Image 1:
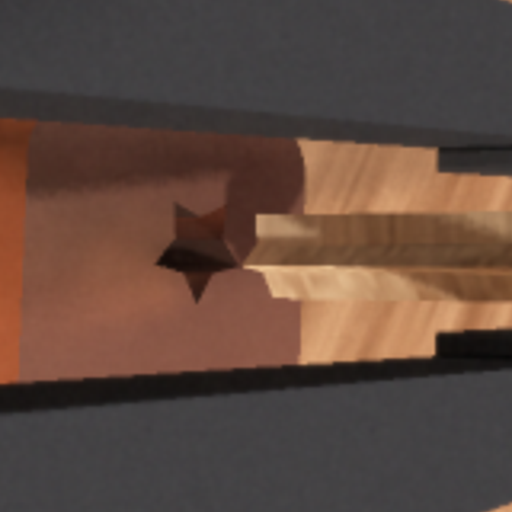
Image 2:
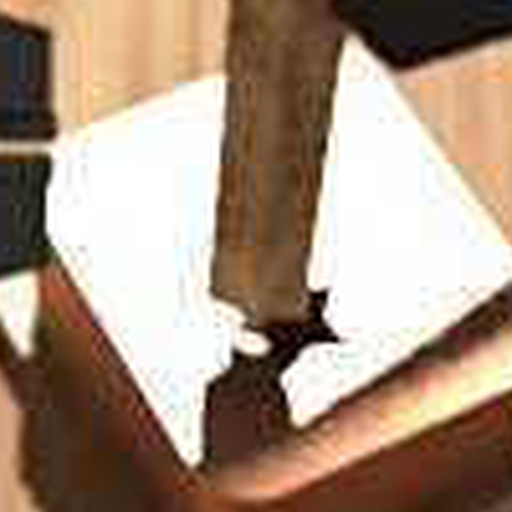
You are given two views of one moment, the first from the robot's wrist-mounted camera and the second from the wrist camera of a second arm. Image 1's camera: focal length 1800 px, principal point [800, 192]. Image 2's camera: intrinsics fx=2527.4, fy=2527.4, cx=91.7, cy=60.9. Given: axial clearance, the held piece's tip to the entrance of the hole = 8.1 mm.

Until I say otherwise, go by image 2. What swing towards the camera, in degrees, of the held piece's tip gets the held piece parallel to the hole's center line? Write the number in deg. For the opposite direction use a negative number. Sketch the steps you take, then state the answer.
If it were straight, the held piece would be seen about 32° from end-on
It's seen about 31° from end-on
Its tail end leans 32 - 31 = 1° towards the camera, so its tip points away from the camera
Final answer: 1
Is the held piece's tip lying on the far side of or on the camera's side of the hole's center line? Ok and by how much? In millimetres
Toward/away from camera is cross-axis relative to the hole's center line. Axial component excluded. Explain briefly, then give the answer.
Image 2: tip at [256, 294], hole at [292, 321]
Image 1: tip at [275, 252], hole at [198, 248]
Let g be the gap along the axis, d the offset away from image 2's camera, and s the offset to the right in image 2
s ≈ -3.9 mm
In image 2 it looks 2.1 mm out along the axis: 0.52 g + 0.86 d + 0.01 s = 2.1
In image 1 it looks 8.7 mm out along the axis: 0.65 g - 0.47 d - 0.6 s = 8.7
Solving: g = 8.1 mm, d = -2.4 mm
Final answer: Camera's side, 2.4 mm
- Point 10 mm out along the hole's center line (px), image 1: [257, 248]
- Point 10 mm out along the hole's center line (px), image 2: [299, 269]
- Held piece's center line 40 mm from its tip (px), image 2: [285, 53]
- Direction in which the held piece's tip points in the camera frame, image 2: [-0.01, 0.59, 0.80]
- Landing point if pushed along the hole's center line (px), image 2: [251, 336]
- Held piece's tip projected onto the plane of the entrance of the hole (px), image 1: [228, 252]
